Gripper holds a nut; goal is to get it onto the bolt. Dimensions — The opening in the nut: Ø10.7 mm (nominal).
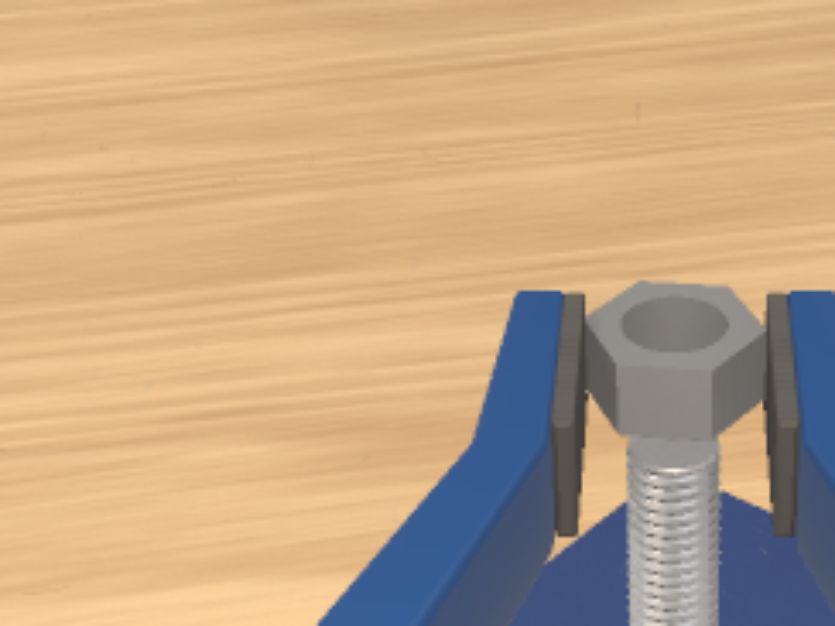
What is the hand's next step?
It's lined up and straight, so push it straight on.
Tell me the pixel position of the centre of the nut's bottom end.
[674, 395]
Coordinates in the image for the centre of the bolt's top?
[673, 443]
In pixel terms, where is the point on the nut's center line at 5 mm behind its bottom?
[674, 353]
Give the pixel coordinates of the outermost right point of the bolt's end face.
[719, 443]
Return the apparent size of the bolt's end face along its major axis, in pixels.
93 px
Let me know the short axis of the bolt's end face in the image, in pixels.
54 px
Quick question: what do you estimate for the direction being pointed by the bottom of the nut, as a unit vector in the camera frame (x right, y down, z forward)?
[0.00, 0.87, 0.49]
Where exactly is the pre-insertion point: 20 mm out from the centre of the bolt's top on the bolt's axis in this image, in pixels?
[673, 276]
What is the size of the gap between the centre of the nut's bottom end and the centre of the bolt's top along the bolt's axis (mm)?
6 mm
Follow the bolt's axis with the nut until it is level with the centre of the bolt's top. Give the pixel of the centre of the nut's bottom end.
[674, 442]
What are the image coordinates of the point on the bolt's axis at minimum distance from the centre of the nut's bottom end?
[673, 395]
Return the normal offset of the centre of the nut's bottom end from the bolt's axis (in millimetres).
0 mm
